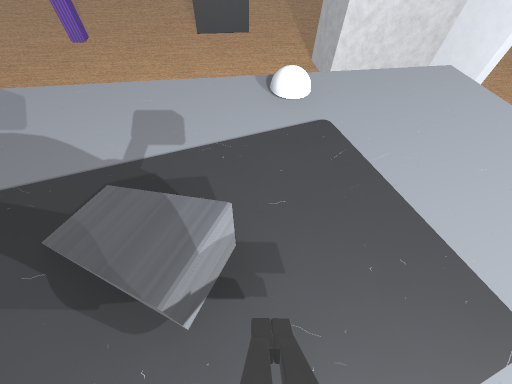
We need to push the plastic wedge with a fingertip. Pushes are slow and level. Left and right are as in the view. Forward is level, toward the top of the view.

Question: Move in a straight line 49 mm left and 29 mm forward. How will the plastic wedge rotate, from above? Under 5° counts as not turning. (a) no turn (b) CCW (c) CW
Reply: a

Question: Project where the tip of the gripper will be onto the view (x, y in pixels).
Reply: (179, 263)

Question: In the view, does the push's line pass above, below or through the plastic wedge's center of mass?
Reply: Through it

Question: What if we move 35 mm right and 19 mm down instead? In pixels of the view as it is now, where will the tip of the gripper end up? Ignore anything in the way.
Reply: (332, 330)

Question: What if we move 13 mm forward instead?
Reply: (269, 296)

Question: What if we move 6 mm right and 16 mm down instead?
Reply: (280, 329)

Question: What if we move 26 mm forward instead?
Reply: (268, 270)
